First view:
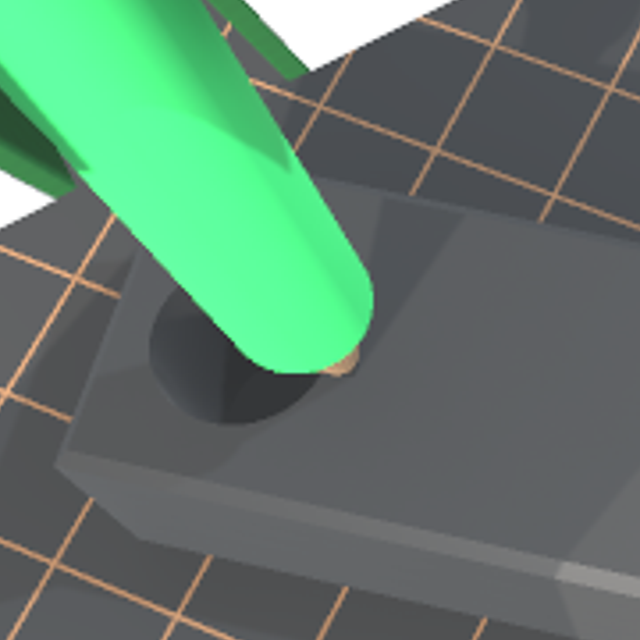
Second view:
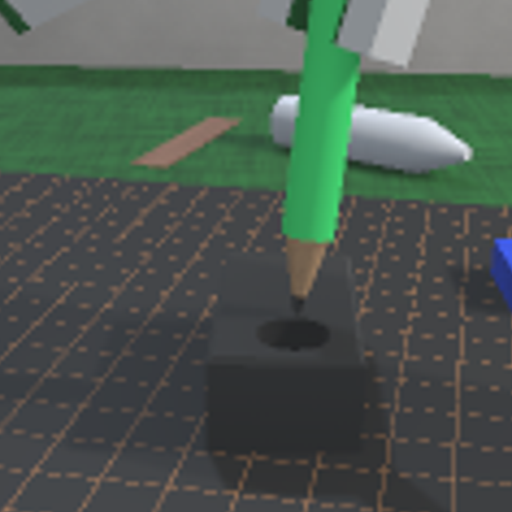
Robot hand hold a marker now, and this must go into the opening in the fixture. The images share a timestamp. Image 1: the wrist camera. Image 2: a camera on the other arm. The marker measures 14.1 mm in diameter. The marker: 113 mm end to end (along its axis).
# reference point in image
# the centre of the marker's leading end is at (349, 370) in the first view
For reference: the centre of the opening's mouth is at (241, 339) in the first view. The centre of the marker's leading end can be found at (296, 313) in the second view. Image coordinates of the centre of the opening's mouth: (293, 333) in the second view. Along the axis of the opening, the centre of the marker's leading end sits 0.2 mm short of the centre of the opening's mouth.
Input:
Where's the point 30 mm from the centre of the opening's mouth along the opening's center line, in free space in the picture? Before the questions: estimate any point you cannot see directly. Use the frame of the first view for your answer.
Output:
(136, 202)
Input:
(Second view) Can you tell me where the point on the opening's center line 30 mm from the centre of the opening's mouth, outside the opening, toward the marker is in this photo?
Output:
(296, 224)
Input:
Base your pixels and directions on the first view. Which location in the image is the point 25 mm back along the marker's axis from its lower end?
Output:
(291, 293)
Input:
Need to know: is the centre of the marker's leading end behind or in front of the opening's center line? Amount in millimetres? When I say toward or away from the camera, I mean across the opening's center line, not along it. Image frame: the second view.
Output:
Behind, 12.9 mm
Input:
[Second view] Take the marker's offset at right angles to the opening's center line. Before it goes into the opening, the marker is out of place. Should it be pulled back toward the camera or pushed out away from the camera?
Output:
Pulled back
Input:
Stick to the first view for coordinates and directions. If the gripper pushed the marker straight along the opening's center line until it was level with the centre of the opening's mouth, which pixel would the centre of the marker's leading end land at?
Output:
(350, 371)
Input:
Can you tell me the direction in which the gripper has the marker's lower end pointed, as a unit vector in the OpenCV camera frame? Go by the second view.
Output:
[-0.13, 0.94, 0.32]
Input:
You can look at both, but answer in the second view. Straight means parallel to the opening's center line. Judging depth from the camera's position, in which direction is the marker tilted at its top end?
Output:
Away from the camera's position
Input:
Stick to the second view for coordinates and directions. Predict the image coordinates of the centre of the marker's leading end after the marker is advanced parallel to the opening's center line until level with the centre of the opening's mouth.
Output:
(296, 314)
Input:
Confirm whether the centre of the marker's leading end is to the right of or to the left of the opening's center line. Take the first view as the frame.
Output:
Right
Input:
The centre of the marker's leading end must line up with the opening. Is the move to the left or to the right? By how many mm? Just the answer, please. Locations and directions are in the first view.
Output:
Left, 12.3 mm
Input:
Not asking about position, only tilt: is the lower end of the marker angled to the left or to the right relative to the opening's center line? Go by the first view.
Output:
Left
